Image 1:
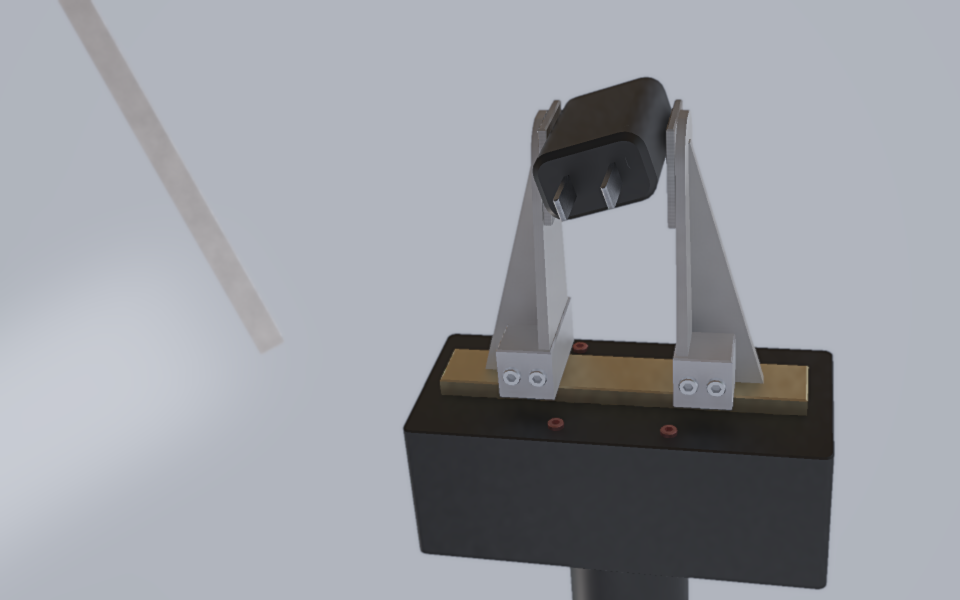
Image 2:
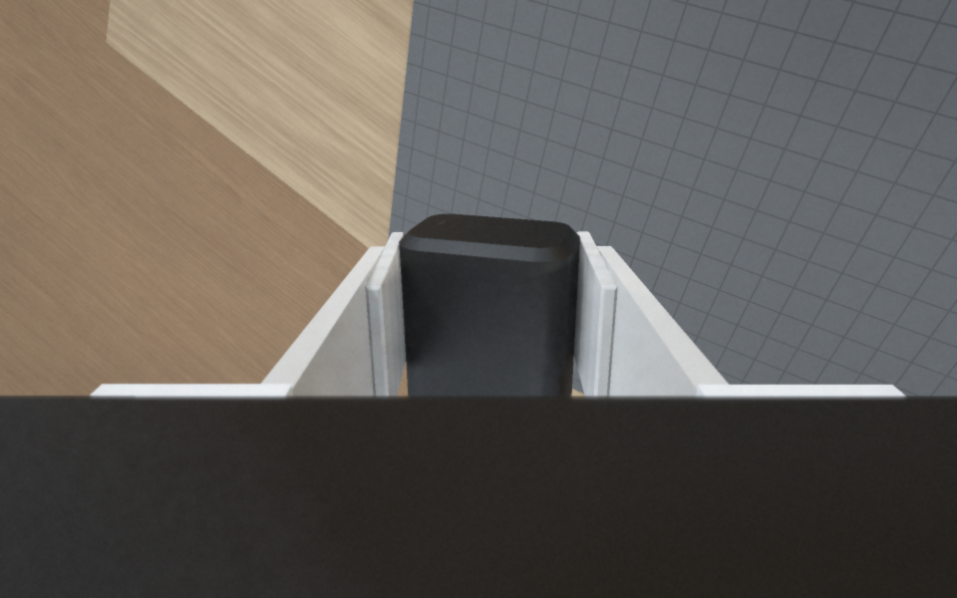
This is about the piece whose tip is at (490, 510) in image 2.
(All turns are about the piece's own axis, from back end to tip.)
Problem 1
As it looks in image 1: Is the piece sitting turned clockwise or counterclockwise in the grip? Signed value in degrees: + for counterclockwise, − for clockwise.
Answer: 17
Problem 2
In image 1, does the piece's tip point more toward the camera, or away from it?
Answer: Toward
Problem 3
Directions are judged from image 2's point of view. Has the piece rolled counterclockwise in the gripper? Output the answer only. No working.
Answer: No
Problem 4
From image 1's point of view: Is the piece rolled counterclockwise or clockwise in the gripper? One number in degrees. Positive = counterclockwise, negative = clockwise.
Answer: 17
